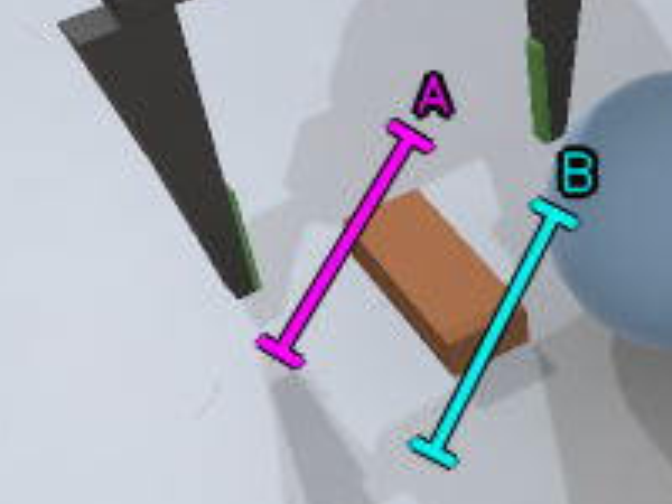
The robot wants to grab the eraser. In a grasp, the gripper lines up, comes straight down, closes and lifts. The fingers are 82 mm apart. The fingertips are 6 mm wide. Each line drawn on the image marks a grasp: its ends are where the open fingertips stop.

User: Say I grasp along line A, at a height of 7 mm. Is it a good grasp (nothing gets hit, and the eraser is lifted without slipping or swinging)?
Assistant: No.
